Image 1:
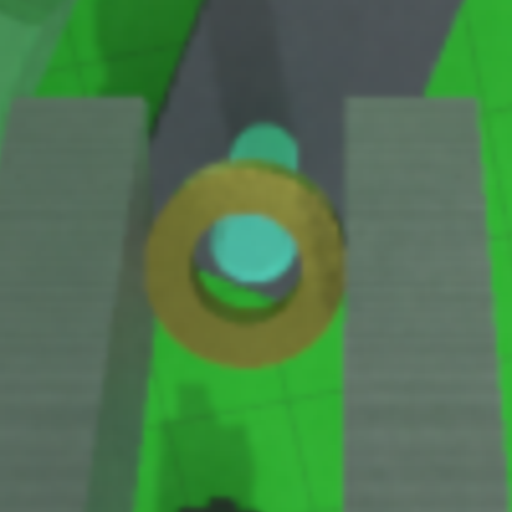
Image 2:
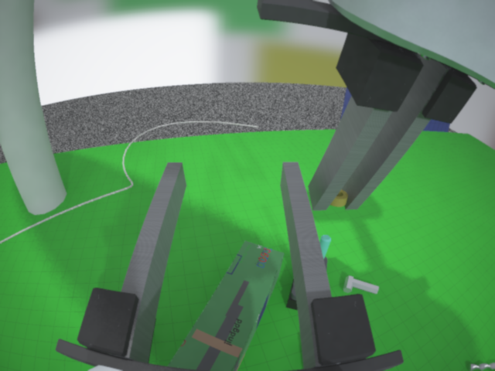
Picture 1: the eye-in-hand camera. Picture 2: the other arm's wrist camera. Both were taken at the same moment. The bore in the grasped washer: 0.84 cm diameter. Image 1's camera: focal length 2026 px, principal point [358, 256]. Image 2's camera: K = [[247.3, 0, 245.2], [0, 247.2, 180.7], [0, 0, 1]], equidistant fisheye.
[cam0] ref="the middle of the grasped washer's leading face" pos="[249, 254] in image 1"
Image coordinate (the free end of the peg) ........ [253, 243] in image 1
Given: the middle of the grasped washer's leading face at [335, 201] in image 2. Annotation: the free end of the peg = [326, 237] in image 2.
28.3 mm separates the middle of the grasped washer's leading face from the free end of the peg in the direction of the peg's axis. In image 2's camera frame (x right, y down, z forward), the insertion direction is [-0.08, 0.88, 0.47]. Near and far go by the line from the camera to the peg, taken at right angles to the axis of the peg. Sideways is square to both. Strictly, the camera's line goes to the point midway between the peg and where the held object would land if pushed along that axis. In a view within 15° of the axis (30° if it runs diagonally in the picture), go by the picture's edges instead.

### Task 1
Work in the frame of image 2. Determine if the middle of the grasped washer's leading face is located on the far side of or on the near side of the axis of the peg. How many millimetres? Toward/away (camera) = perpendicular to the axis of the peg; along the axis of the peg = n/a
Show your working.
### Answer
Leading end at [335, 201], peg at [326, 237]
Gap along the axis ≈ 28.3 mm
Pushed straight on, it lands at [325, 233]
Its miss has a component of 3.3 px to the far side
Scale that way ≈ 0.81 px/mm
Offset = 3.3 / 0.81 = 4.1 mm
Answer: 4.1 mm to the far side

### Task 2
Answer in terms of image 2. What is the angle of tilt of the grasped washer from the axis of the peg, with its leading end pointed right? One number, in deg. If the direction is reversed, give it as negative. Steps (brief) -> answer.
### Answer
Leading end at [335, 201]
10 mm back along its center line: [338, 188]
If it were straight, that would be at [338, 188]
The difference has a component of 0.4 px left
At about 1.48 px/mm, that's 0.4 / 1.48 = 0.3 mm
Its back end leans asin(0.3 / 10) = 2° that way, so its leading end points right
Answer: 2

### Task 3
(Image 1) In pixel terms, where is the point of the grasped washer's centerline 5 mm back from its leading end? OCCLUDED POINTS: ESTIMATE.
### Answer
[246, 266]

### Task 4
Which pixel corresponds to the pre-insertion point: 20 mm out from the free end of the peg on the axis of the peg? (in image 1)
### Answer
[247, 289]

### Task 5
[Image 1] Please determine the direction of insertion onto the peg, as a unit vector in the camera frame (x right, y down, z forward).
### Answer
[-0.03, -0.19, 0.98]

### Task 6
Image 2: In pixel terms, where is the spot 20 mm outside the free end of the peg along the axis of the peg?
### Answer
[333, 214]

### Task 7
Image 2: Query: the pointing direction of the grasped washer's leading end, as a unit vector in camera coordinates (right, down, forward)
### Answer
[-0.05, 0.89, 0.46]

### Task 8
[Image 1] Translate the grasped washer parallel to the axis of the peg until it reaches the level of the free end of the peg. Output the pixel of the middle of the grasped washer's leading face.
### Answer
[257, 194]

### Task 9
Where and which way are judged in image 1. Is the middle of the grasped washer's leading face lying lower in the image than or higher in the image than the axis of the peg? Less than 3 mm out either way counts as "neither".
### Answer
higher

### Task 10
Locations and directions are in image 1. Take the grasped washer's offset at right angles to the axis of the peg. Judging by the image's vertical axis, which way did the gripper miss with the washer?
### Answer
Up
